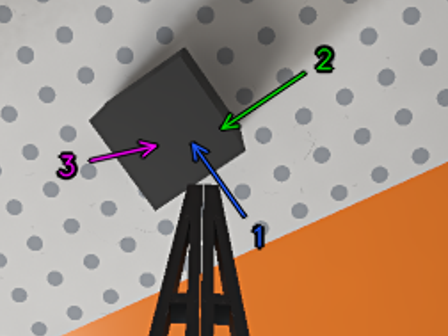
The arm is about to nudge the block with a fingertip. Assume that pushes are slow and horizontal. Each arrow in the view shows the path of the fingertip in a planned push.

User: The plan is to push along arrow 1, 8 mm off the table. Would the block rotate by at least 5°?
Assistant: No.

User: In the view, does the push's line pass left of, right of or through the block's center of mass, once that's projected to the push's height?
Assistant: Through it

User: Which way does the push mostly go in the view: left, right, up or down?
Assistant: up

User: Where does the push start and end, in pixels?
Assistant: From (244, 216) to (193, 144)
